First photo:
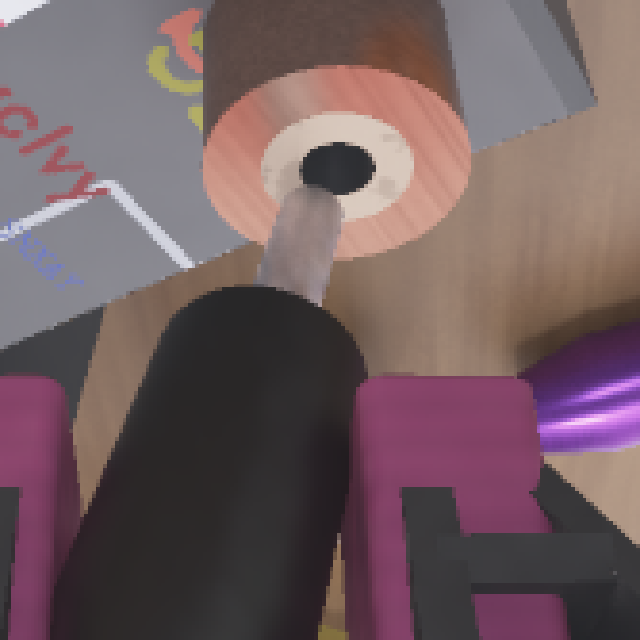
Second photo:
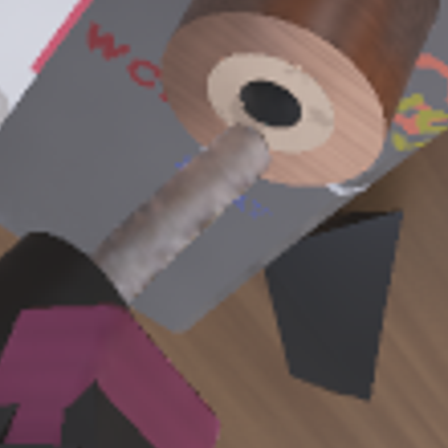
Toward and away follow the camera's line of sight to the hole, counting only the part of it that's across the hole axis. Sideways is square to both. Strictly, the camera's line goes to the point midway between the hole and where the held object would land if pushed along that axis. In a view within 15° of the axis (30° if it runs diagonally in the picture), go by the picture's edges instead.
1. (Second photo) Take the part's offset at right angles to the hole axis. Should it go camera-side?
Yes.
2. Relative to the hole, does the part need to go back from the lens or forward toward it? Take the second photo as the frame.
Forward toward the lens, 2.2 mm.
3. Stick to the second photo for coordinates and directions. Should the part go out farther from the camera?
No
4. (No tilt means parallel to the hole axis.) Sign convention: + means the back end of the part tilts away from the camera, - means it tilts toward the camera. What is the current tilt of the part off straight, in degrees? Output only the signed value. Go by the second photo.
-4
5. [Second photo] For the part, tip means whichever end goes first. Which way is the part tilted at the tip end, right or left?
Right
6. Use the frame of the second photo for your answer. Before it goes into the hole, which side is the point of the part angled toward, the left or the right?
It's angled toward the right.
